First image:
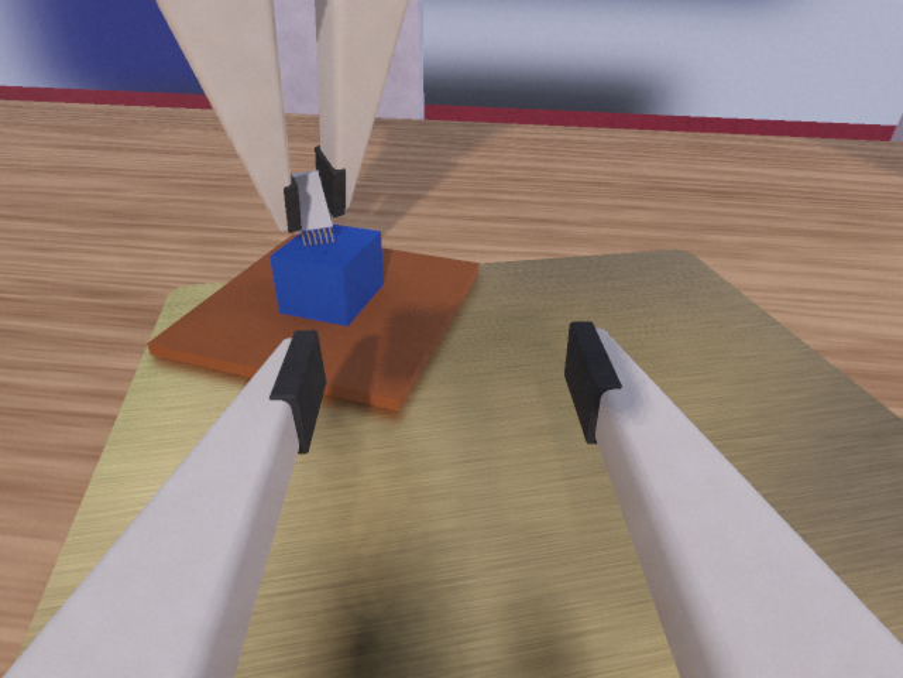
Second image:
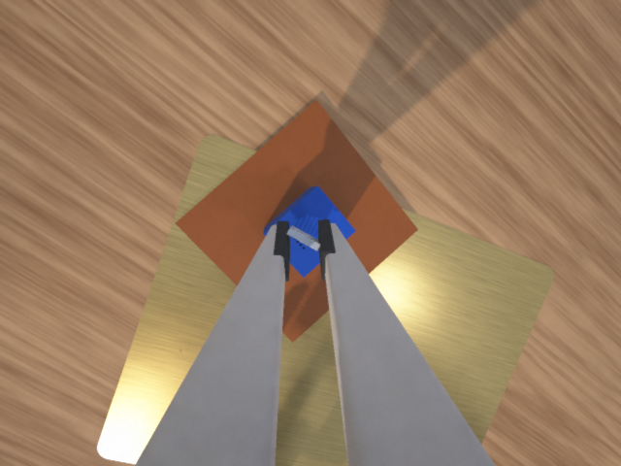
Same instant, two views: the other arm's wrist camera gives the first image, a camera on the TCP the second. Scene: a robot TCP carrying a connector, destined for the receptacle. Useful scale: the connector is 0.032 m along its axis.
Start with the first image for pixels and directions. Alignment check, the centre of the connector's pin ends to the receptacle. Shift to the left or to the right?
Left
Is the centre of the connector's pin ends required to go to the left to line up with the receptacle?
Yes
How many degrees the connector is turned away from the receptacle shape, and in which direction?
20° counterclockwise
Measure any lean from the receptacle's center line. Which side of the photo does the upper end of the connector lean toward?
The left.
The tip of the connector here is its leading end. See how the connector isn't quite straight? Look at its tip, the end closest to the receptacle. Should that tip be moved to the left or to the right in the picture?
Left
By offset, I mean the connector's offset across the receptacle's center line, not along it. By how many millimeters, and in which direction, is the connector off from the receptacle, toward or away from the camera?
4.3 mm away from the camera
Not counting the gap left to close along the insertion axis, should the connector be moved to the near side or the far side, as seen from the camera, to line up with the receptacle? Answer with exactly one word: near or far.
near
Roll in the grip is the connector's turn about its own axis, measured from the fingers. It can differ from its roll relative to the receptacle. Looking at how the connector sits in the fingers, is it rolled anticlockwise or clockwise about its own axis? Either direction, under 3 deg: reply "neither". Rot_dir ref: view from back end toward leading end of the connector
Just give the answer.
Clockwise
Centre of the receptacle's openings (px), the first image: [313, 250]
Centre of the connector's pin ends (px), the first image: [319, 243]
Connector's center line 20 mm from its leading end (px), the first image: [307, 201]
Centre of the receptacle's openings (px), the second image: [296, 239]
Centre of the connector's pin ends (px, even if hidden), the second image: [303, 234]
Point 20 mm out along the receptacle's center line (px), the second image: [300, 246]
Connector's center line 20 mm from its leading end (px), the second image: [303, 237]
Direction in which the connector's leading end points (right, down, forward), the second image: [0.00, -0.04, 1.00]
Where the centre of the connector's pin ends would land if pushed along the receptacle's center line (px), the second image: [303, 234]
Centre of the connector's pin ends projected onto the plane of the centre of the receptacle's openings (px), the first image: [319, 245]
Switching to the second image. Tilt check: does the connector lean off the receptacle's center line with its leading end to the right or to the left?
Right
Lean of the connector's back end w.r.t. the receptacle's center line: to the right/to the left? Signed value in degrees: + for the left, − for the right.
7
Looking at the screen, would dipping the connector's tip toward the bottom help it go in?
No
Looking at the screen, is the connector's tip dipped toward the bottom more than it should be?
Yes
